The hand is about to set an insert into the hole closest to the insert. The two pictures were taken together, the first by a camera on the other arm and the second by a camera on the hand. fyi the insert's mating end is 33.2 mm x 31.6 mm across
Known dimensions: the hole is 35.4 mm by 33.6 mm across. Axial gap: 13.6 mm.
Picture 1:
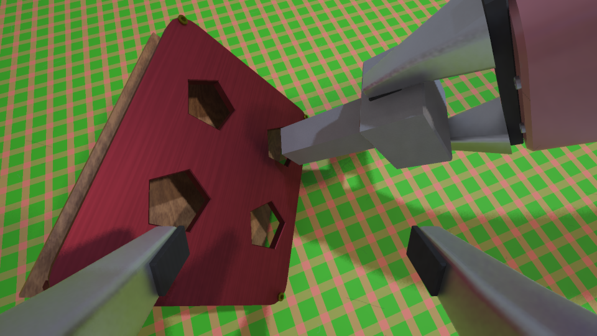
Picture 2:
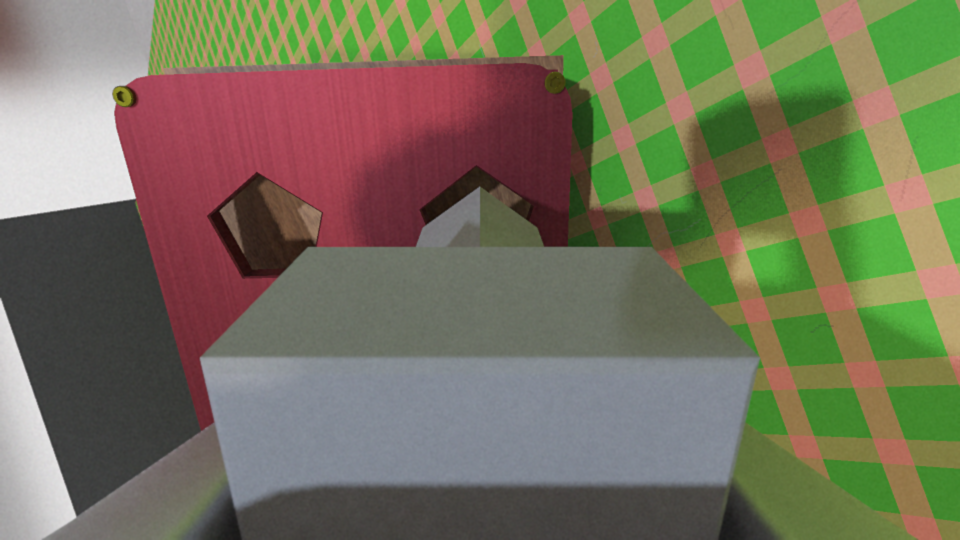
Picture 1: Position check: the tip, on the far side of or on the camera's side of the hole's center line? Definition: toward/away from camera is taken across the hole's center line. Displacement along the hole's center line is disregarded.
camera's side
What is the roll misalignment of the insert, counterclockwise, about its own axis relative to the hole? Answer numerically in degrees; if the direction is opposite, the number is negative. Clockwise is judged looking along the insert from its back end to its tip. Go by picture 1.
-2
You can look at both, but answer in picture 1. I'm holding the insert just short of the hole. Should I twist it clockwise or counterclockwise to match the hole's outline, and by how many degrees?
Counterclockwise, 2 degrees.
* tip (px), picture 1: [293, 144]
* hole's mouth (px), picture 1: [281, 145]
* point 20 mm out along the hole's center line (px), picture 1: [299, 140]
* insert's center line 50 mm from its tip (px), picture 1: [347, 127]
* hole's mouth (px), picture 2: [478, 226]
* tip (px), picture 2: [479, 245]
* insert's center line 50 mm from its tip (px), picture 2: [479, 324]
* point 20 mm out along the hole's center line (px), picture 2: [478, 246]
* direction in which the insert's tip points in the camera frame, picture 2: [0.00, -0.36, 0.93]
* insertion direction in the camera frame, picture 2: [0.00, -0.36, 0.93]
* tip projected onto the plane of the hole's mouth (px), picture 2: [479, 231]
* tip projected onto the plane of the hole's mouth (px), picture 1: [281, 147]
